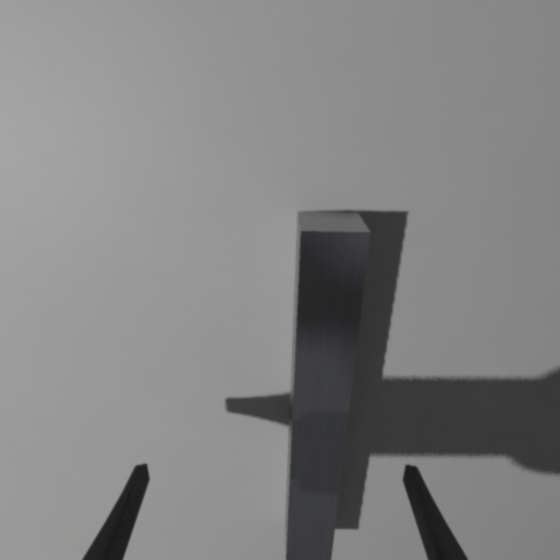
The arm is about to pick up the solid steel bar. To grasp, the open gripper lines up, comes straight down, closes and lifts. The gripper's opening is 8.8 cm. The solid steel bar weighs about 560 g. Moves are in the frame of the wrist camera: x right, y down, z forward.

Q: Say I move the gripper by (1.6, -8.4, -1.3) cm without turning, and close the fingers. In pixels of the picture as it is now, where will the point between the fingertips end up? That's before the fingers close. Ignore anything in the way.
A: (328, 223)

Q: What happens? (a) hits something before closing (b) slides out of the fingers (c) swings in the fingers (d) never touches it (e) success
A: c

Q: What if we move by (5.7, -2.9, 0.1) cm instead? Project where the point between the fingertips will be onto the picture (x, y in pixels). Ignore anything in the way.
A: (439, 385)

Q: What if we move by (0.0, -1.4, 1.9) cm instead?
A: (276, 414)

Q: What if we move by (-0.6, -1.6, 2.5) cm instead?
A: (262, 402)

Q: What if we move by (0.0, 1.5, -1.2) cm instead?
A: (276, 535)

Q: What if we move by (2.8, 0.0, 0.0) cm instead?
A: (357, 471)

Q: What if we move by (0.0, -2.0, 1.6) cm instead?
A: (276, 400)
